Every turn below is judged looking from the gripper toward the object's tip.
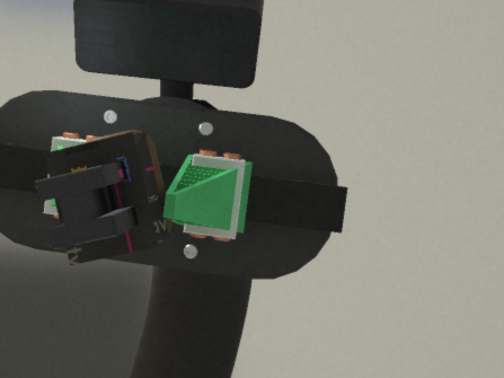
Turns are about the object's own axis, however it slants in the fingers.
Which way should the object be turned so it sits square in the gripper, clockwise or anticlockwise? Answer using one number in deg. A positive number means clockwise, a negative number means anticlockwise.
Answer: -20.3
